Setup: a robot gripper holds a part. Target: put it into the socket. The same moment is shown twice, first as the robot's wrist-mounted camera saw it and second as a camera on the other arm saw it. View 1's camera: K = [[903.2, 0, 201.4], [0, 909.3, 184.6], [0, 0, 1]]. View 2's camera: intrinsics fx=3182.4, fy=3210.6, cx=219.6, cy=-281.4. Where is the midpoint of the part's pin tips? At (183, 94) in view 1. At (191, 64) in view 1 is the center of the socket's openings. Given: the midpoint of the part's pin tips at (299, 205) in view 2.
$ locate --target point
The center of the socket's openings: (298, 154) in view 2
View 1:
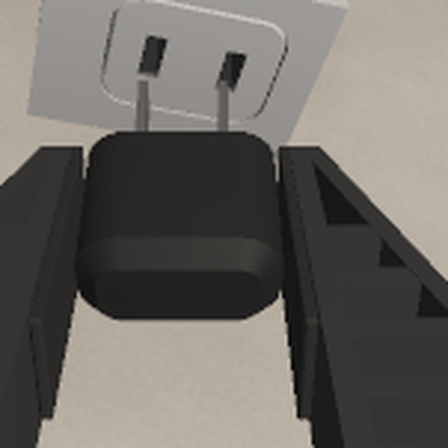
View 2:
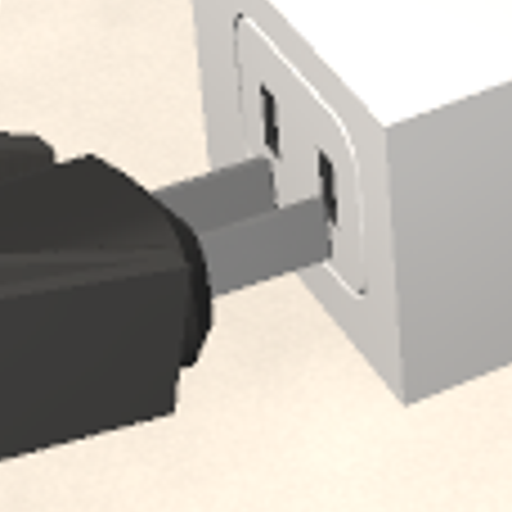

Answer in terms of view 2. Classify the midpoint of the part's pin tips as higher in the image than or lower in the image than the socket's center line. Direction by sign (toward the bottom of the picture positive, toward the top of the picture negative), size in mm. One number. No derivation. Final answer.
4.8
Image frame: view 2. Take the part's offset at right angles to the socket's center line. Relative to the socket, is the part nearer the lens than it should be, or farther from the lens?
Farther
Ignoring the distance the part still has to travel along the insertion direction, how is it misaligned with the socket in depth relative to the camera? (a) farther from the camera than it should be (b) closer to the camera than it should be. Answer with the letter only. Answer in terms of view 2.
a
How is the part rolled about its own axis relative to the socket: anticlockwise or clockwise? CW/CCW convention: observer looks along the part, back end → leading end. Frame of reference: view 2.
anticlockwise
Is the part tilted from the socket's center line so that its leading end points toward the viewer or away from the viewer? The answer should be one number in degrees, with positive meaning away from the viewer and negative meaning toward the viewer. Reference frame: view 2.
2
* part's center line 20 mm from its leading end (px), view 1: (181, 182)
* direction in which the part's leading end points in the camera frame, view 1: [0.00, -0.71, 0.70]
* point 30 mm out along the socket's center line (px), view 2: (23, 256)
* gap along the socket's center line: 0.4 mm
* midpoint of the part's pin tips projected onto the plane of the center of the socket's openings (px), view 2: (303, 204)
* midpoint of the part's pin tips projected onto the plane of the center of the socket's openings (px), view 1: (183, 92)
